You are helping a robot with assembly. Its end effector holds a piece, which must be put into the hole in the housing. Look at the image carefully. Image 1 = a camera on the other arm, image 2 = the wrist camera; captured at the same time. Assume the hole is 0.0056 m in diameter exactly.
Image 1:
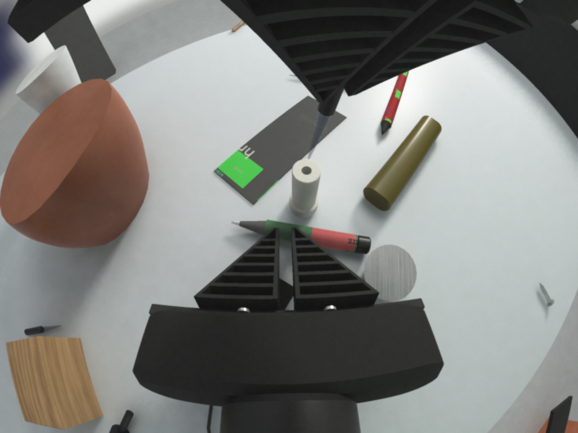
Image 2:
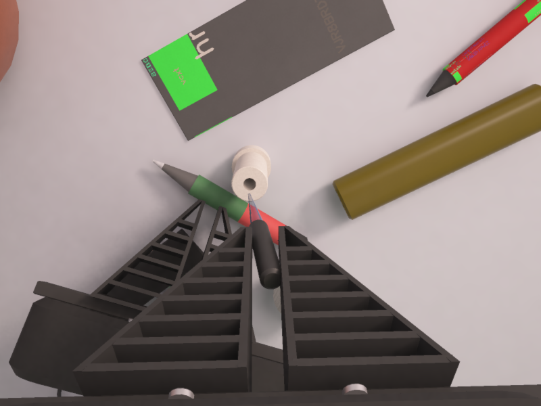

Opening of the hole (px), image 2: [249, 184]
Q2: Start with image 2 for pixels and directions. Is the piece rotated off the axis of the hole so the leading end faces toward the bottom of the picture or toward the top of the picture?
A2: Up
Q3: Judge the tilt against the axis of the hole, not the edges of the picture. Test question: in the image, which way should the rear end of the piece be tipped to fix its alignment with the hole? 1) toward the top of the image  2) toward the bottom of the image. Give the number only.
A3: 1
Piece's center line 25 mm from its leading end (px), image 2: [255, 217]
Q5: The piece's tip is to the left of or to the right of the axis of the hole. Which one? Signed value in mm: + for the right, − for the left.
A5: +0.1
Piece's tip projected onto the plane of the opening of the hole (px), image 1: [307, 171]
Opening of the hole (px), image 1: [306, 170]
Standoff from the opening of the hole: 12.2 mm
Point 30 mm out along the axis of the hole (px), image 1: [309, 133]
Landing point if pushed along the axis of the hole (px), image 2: [249, 186]
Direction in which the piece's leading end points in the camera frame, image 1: [-0.13, 0.35, 0.93]
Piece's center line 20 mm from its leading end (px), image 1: [317, 133]
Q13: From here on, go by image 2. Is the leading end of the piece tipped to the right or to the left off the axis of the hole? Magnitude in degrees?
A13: 6.7° left
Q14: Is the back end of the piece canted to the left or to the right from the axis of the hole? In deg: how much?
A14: 6.7° right
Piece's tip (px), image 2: [249, 194]
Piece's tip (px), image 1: [308, 158]
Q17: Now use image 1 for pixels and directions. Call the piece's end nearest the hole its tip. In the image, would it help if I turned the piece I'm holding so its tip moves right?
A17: Yes
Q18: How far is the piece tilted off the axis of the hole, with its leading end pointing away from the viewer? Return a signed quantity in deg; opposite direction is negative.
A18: +1.1
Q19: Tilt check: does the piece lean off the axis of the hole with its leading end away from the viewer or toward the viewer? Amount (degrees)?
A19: 1.1° away
